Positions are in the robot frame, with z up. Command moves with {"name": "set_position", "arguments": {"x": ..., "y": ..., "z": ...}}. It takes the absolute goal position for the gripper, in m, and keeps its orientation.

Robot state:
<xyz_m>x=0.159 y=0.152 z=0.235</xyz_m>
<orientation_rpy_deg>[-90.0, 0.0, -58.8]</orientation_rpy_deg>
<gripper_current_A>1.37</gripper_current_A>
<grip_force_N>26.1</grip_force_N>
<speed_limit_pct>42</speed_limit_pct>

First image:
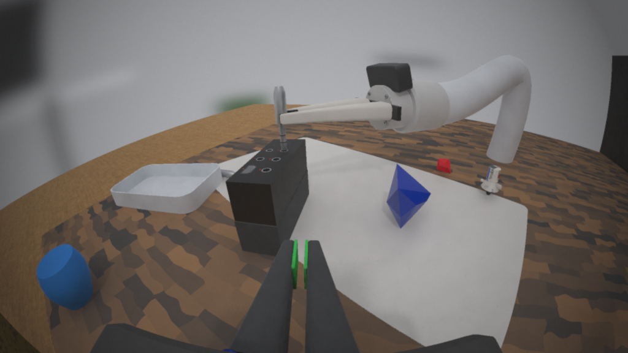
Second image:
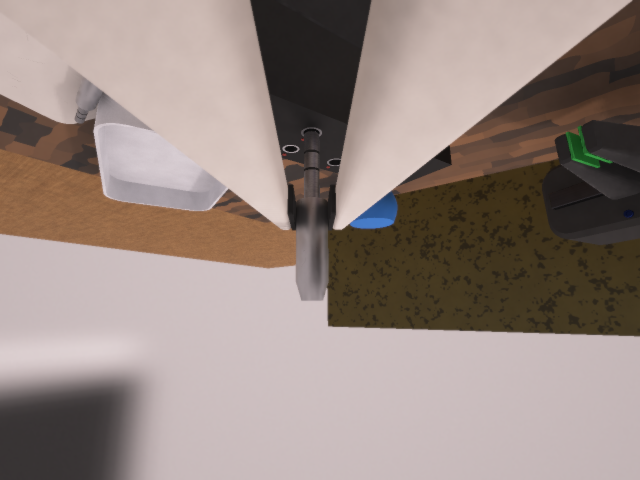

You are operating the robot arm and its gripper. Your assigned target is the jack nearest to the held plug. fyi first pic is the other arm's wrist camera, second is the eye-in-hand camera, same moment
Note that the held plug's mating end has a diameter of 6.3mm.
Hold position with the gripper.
{"name": "set_position", "arguments": {"x": 0.159, "y": 0.152, "z": 0.235}}
